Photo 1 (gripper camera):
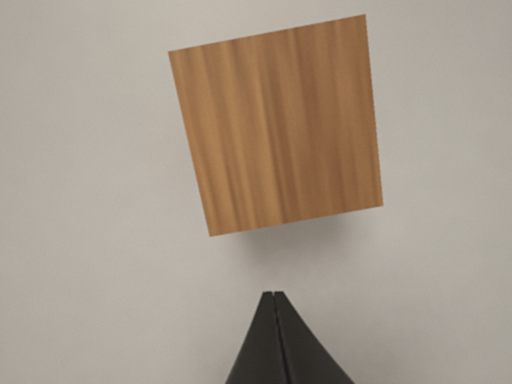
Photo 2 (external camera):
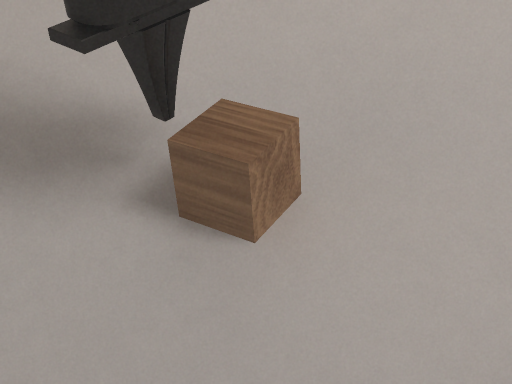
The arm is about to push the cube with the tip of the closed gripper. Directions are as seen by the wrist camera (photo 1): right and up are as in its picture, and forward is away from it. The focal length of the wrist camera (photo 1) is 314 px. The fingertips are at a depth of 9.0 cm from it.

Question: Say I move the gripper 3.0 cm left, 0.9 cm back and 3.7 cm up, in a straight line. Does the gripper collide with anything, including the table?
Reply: Yes.
